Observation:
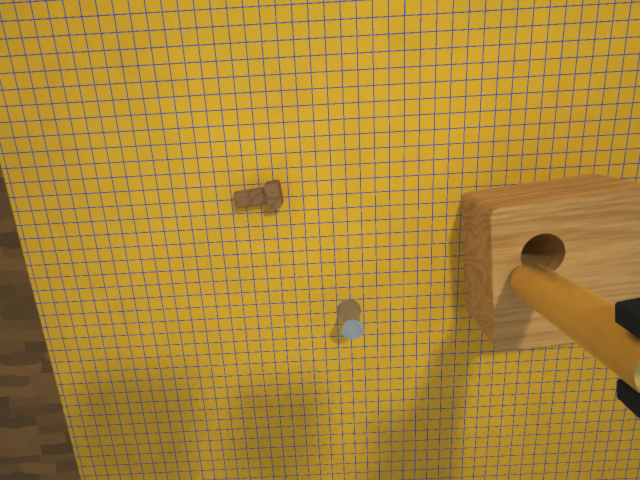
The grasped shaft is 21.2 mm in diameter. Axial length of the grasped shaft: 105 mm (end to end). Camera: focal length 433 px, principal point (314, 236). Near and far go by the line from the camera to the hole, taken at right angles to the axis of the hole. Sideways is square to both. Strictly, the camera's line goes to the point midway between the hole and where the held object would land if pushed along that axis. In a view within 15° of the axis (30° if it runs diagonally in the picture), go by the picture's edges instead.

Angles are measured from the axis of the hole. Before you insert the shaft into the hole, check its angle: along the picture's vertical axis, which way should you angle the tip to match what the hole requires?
Up
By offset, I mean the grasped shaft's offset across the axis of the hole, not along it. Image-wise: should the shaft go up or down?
Up
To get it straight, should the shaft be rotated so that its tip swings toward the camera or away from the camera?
Toward the camera
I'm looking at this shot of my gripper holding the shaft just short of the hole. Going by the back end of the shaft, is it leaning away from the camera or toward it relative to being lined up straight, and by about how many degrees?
Toward the camera, 6°
